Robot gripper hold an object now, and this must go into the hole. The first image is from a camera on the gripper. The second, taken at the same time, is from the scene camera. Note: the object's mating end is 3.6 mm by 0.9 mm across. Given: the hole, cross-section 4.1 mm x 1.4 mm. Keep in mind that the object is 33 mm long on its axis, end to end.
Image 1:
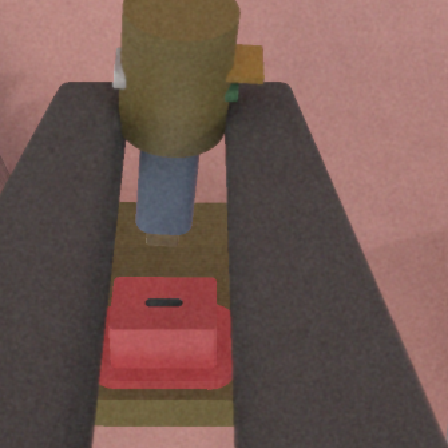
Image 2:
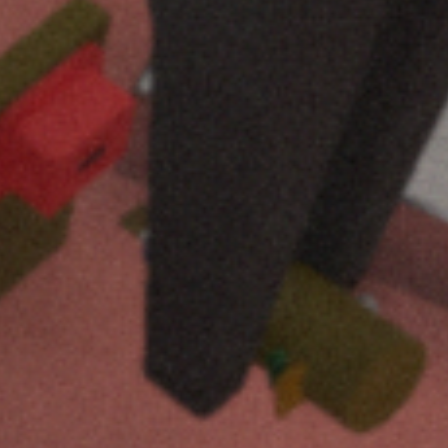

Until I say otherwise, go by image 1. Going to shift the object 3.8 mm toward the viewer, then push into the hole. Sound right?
No. Swing the object's tail end 4 degrees to the left and 12 degrees away from the viewer, pivoting on its leading end. Then make that move, and slide it straight in.

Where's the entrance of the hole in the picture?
(163,302)

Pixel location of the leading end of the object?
(161,243)

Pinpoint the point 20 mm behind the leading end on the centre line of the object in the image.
(172,111)

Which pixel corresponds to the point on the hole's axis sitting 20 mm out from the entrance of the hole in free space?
(160,151)

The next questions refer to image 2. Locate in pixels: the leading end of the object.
(130,213)

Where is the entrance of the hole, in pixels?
(91,158)

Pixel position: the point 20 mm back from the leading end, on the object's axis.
(284,317)

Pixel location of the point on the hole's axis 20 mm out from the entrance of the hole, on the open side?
(252,280)

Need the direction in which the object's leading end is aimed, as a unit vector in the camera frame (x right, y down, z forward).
[-0.60, -0.46, 0.66]

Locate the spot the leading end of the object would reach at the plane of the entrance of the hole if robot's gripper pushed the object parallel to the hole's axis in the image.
(88,181)

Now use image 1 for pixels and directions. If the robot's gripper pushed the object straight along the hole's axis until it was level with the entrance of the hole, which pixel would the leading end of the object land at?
(162,280)
